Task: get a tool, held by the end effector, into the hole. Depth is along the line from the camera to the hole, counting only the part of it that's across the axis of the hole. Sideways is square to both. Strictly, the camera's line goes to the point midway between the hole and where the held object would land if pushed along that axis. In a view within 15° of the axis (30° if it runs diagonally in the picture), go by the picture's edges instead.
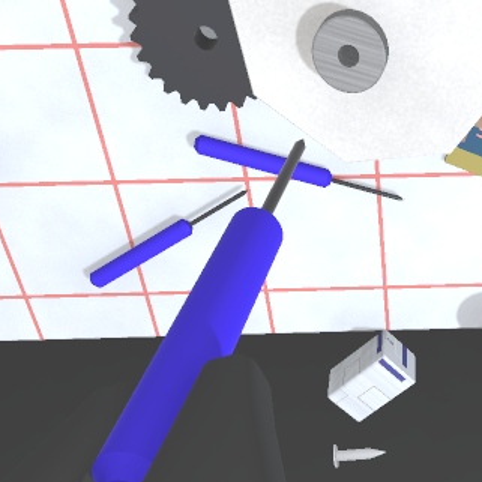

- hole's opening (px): (348, 56)
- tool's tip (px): (303, 139)
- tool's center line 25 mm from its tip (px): (271, 201)
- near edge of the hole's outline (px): (353, 46)
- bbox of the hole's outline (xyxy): [337, 44, 359, 67]
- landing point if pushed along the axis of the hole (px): (344, 58)
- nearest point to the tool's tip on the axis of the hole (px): (307, 136)
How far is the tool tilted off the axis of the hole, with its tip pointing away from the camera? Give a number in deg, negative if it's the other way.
0
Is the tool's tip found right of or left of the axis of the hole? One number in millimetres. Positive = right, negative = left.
-0.4
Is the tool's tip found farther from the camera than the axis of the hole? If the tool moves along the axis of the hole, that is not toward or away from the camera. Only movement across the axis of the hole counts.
yes
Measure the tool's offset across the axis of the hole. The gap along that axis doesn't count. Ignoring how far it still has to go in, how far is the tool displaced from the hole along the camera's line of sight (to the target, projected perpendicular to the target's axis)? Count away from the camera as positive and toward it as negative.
+1.0 mm
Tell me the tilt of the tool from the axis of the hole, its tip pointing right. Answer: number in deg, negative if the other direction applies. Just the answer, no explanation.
0
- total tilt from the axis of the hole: 0°
